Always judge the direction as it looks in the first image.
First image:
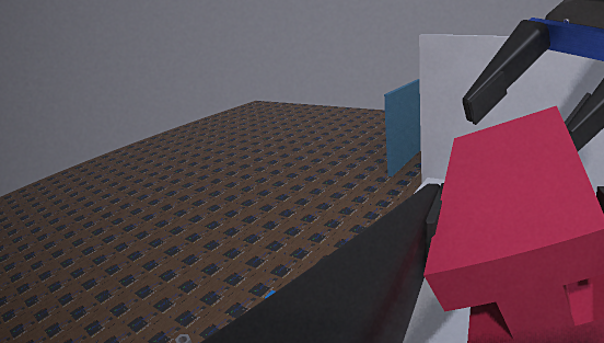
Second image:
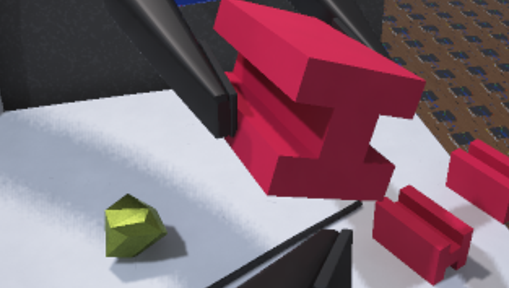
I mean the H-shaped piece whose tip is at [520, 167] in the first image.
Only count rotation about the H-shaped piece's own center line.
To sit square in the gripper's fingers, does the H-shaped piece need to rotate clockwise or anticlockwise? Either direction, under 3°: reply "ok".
Clockwise
